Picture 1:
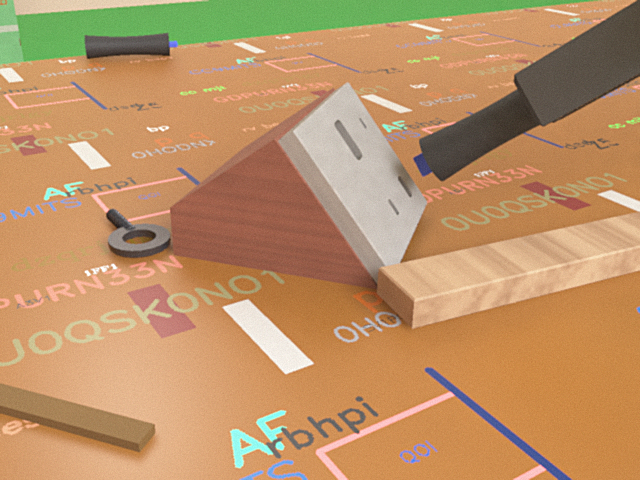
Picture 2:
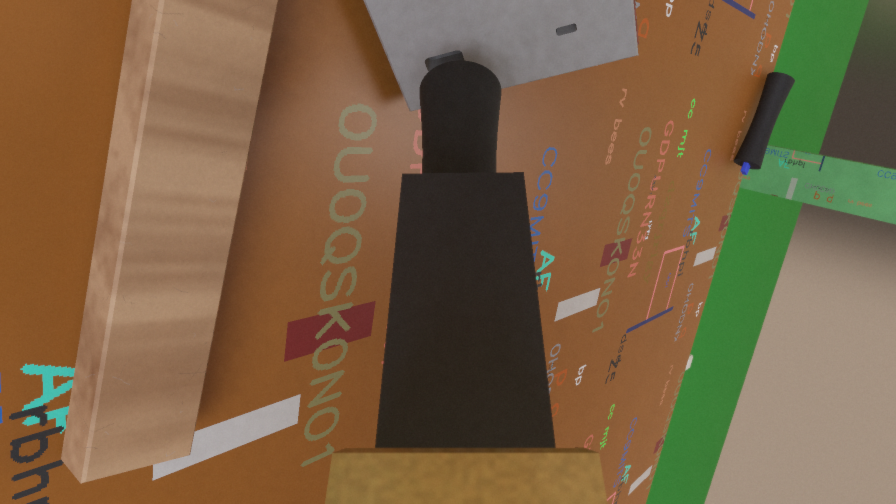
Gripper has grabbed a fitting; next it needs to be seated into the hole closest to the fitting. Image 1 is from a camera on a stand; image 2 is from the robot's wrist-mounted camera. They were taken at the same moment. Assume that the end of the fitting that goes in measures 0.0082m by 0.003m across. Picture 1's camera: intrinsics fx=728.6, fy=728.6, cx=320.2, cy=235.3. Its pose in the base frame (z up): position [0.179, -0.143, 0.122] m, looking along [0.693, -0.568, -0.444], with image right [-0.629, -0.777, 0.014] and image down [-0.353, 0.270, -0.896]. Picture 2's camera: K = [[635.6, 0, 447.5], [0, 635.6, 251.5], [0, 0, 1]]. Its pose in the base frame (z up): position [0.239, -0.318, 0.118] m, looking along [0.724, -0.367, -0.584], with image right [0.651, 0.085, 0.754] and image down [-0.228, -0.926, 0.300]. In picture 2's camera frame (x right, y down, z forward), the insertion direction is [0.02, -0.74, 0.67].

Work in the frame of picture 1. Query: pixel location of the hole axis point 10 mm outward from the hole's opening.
(426, 174)

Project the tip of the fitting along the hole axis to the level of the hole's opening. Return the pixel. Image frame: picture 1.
(398, 178)

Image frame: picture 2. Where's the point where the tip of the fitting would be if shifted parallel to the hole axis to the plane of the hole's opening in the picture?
(460, 56)

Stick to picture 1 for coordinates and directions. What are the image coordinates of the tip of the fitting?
(418, 167)

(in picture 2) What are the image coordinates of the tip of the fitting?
(460, 77)

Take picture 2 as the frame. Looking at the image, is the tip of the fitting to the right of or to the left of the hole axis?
Right

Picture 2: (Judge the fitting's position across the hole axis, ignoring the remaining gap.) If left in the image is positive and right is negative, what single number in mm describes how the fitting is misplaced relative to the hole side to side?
-3.8 mm

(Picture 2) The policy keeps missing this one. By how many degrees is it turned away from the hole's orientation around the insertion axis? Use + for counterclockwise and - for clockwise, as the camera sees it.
-16°

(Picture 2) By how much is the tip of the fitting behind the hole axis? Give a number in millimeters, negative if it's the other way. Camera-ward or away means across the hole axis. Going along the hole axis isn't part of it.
-1.6

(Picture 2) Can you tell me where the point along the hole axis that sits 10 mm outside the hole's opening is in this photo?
(443, 85)

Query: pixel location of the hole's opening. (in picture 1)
(404, 186)

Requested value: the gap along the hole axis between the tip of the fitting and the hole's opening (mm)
9.0 mm

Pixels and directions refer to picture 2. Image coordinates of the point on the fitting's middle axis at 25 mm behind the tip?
(459, 151)

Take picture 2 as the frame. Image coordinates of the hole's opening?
(444, 61)

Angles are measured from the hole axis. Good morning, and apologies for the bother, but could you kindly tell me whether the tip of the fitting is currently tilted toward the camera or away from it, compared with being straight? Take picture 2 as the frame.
Toward

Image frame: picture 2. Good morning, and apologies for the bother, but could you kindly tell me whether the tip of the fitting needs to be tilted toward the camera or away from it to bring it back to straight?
Away
